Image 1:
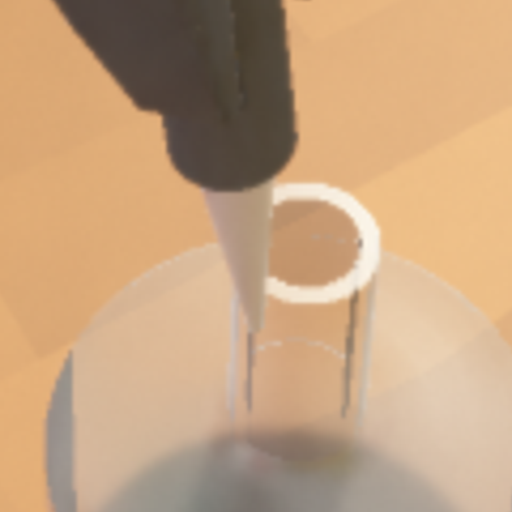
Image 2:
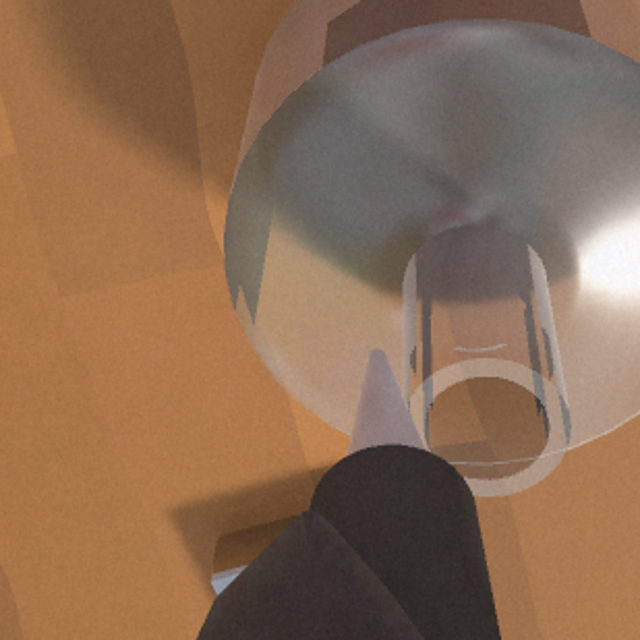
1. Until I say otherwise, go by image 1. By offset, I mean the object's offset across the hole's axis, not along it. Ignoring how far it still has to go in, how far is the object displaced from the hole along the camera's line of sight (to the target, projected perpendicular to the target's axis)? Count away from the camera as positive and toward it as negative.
-13.4 mm

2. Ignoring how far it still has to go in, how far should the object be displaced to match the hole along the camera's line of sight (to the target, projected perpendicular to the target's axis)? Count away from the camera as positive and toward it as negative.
+13.4 mm

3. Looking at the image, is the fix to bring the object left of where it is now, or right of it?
The fix is to bring it right.

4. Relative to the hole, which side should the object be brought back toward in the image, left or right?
Right

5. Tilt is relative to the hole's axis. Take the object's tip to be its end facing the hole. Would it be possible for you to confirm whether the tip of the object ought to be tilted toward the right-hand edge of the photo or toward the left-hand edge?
It ought to be tilted toward the left-hand edge.

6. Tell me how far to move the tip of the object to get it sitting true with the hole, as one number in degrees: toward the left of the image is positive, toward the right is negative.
6.0°

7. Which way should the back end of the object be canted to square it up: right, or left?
It should be canted right.
